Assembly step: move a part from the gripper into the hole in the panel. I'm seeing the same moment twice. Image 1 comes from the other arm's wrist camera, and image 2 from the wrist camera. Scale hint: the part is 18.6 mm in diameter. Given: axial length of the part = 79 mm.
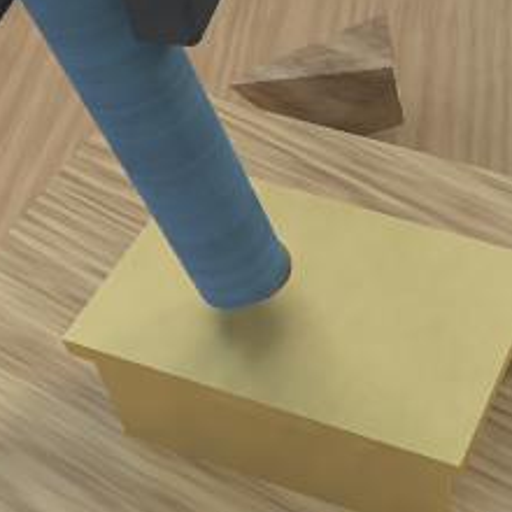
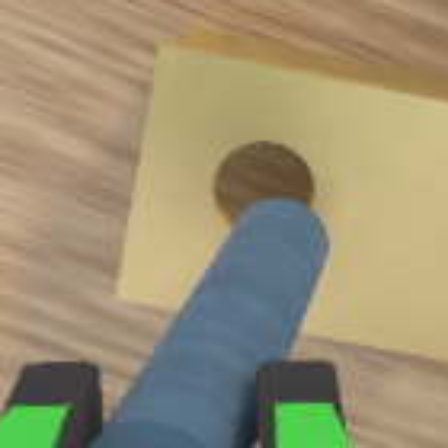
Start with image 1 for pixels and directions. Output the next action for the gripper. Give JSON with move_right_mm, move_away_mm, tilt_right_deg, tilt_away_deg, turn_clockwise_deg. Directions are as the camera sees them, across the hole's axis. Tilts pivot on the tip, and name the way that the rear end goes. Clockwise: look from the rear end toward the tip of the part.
{"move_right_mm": 0.4, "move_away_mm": 8.6, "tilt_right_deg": 11, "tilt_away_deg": -5, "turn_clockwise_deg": 0}
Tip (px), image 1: (242, 273)
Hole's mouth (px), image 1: (243, 267)
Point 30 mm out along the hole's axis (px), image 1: (218, 162)
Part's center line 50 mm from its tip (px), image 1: (131, 72)
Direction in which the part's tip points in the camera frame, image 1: [0.20, 0.62, 0.76]
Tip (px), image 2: (281, 243)
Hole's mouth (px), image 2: (263, 190)
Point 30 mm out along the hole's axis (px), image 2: (265, 248)
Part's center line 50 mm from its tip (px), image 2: (216, 370)
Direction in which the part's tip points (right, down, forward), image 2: [0.21, -0.33, 0.92]
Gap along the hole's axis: 8 mm
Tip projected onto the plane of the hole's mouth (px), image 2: (280, 228)
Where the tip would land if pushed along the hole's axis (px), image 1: (248, 298)
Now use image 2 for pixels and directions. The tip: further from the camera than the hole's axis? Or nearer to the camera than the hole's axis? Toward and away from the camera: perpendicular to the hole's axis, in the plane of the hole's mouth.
Further
